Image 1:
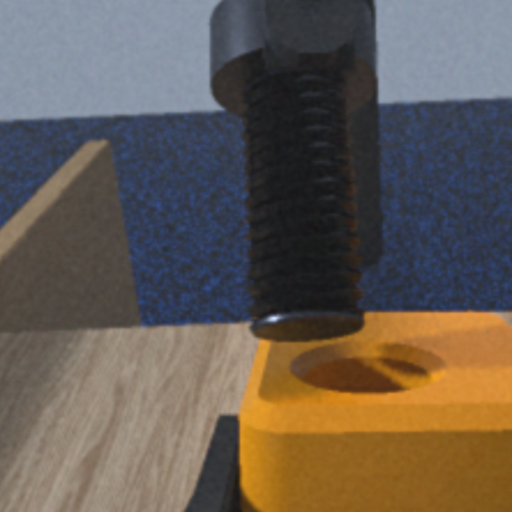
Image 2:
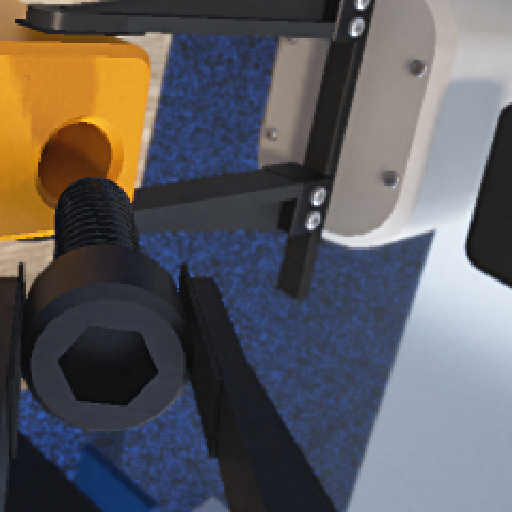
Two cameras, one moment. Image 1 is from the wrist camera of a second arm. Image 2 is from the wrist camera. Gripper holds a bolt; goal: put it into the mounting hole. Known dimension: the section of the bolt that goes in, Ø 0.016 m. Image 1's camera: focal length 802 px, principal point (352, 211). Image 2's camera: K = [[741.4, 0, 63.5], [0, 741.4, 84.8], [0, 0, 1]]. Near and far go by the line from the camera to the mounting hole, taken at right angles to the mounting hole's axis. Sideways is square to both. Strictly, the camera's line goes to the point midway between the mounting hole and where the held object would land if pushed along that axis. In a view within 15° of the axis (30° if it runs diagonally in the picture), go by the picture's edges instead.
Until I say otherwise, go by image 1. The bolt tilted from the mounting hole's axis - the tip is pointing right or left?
right

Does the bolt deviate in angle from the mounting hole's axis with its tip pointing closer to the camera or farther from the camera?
closer
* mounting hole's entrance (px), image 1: (367, 365)
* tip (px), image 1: (308, 331)
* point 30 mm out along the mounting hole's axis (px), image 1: (367, 144)
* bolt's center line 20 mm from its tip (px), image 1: (300, 192)
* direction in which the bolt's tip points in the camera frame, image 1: [0.07, 0.94, -0.34]
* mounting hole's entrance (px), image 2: (80, 165)
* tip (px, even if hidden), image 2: (93, 210)
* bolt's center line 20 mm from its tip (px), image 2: (98, 261)
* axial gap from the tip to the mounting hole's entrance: 5.2 mm
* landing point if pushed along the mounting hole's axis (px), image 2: (80, 200)
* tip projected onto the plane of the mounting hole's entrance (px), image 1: (308, 368)

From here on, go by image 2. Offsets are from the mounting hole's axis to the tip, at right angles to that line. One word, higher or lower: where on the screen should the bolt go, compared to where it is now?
higher

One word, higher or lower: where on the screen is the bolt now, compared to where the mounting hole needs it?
lower
